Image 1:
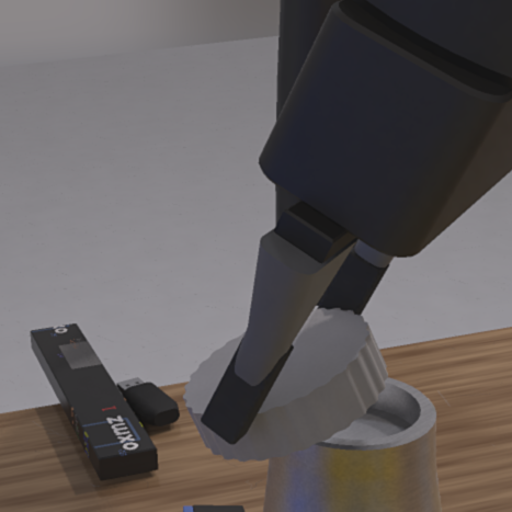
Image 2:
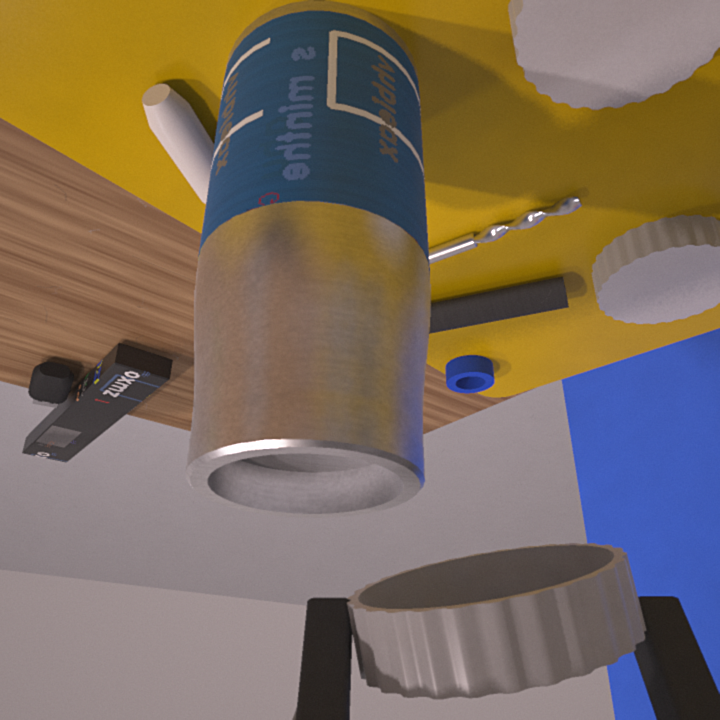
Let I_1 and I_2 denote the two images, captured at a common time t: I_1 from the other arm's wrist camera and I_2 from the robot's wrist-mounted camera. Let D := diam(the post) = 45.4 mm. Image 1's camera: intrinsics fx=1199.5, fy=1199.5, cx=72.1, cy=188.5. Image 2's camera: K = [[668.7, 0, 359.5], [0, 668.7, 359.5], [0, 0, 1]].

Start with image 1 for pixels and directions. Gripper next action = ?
Swing the held part's tail end 21 deg right, pivoting on its leading end. Shift the held part 15.1 mm right and 28.7 mm away from the camera. Then guide it straight on.
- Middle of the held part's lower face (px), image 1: (293, 401)
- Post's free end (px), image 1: (351, 406)
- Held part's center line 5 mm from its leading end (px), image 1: (285, 385)
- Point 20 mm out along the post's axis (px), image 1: (351, 340)
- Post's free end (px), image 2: (306, 487)
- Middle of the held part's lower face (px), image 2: (482, 573)
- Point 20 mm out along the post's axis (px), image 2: (301, 597)
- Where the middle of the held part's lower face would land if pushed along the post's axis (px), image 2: (475, 488)
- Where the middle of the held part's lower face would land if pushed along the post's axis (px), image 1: (294, 456)
